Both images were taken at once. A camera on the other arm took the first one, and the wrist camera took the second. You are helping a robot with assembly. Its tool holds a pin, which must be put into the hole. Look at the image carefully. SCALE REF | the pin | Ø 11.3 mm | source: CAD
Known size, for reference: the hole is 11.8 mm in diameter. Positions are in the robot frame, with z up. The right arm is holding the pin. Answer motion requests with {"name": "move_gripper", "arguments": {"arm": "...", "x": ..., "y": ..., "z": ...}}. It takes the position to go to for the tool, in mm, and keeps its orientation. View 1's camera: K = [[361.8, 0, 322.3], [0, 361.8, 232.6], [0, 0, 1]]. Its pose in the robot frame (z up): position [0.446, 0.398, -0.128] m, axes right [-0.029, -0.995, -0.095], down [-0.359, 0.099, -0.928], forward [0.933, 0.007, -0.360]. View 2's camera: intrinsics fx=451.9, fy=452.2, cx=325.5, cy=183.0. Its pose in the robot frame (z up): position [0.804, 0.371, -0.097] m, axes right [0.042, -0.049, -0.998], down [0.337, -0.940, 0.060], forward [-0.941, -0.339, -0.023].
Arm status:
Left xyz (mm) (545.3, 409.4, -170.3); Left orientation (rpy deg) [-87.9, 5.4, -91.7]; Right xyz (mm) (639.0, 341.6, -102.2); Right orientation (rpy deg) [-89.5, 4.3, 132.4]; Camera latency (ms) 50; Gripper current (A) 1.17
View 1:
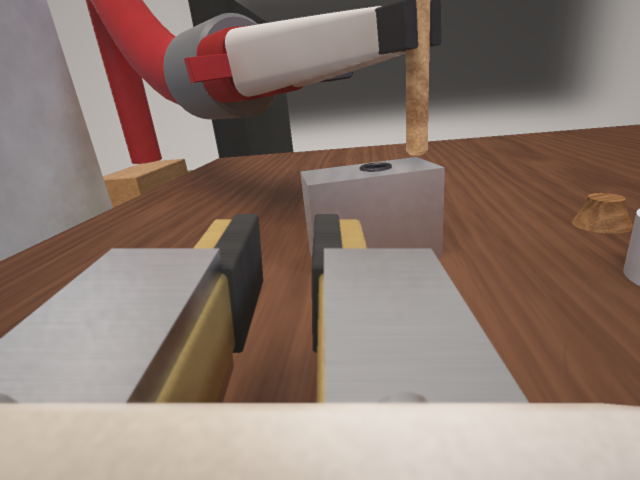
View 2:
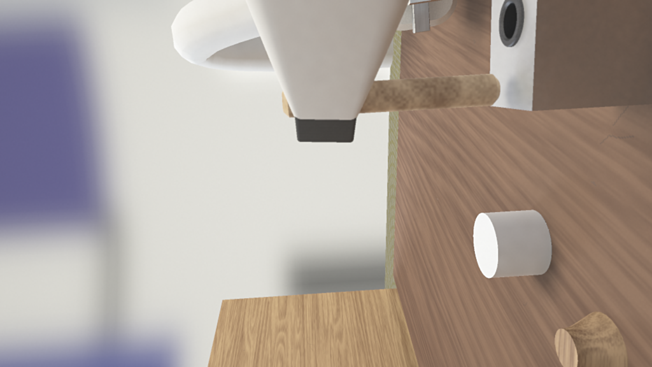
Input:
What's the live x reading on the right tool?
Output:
639.0
